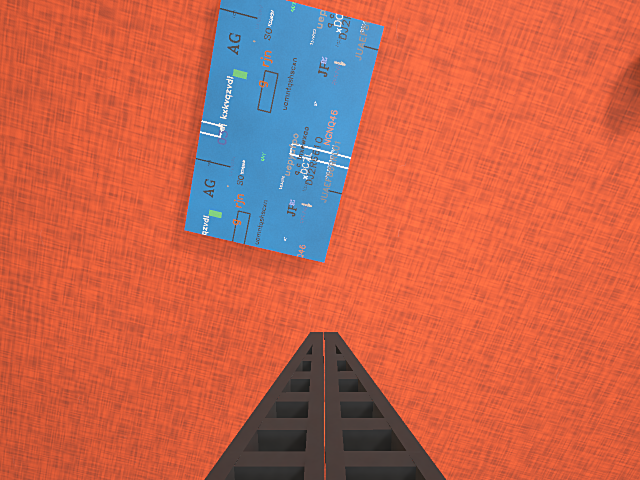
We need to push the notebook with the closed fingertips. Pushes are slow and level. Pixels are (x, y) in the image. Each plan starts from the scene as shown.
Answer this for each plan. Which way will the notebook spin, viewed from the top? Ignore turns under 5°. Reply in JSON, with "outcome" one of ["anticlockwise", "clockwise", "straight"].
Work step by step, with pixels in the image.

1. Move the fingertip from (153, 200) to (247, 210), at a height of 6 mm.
Center of mass: (279, 135)
Looking along the push, its line passes 50 mm right of the center of mass.
Pushing on the right turns it counterclockwise.
Answer: {"outcome": "anticlockwise"}

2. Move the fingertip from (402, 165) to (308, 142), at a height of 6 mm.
Center of mass: (279, 135)
The line of the push goes through the center of mass.
That leaves almost no lever to turn it.
Answer: {"outcome": "straight"}

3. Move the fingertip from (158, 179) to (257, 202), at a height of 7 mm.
Center of mass: (279, 135)
Looking along the push, its line passes 46 mm right of the center of mass.
Pushing on the right turns it counterclockwise.
Answer: {"outcome": "anticlockwise"}

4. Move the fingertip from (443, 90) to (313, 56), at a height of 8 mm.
Center of mass: (279, 135)
Looking along the push, its line passes 50 mm right of the center of mass.
Pushing on the right turns it counterclockwise.
Answer: {"outcome": "anticlockwise"}

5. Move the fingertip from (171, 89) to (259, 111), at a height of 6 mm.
Center of mass: (279, 135)
Looking along the push, its line passes 11 mm left of the center of mass.
Pushing on the left turns it clockwise.
Answer: {"outcome": "clockwise"}
